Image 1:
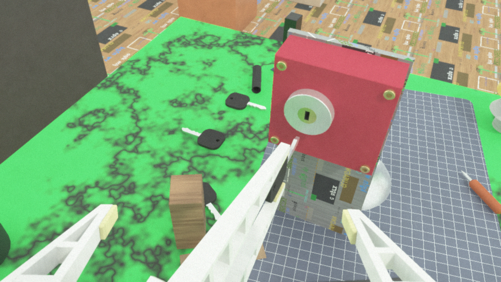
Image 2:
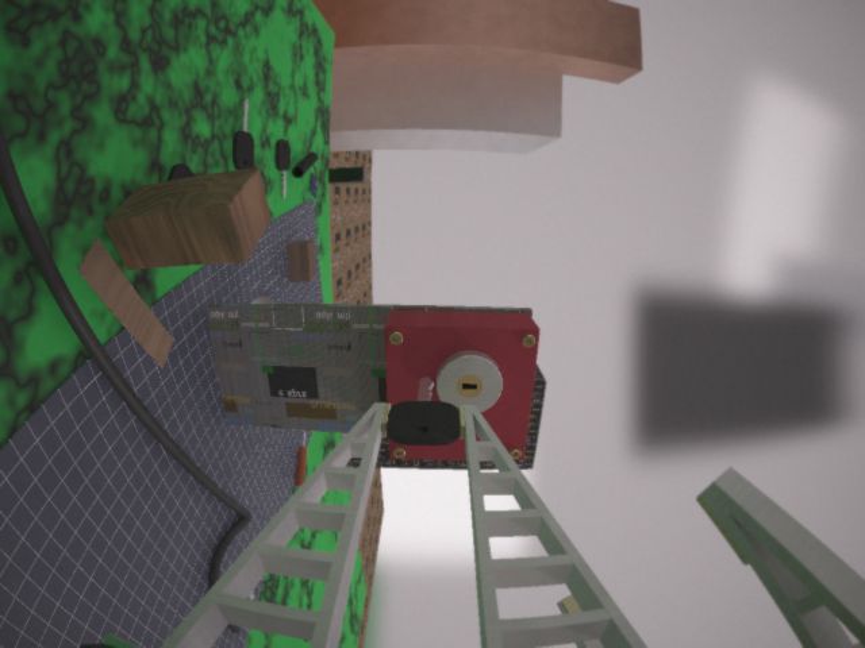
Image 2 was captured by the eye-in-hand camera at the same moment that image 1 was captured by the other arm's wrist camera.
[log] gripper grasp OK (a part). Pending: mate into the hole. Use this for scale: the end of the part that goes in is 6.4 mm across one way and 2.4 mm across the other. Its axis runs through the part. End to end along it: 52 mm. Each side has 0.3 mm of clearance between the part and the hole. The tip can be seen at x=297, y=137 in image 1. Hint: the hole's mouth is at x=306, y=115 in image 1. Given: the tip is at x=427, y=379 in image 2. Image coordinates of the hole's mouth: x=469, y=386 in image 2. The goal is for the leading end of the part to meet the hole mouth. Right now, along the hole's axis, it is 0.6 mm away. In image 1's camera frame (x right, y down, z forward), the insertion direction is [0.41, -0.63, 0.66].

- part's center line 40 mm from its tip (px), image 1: x=275, y=179
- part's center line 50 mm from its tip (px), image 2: x=422, y=439
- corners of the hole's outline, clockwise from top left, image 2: x=462, y=383, x=477, y=383, x=476, y=389, x=462, y=389
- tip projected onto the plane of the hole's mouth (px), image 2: x=427, y=378
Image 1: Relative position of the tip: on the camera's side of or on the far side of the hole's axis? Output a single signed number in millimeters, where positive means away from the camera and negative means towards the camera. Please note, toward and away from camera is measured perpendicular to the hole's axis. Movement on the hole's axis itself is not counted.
20.2
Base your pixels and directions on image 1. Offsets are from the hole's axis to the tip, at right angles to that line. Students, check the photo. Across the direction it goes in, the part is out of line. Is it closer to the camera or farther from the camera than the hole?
Farther
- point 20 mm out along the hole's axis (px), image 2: x=472, y=407
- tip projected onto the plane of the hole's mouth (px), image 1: x=298, y=137
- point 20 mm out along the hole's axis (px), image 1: x=296, y=135
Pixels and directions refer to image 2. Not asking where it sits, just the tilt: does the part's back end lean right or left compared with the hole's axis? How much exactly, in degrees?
0 deg
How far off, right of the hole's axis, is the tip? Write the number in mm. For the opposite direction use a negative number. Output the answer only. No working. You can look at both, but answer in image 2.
-19.7
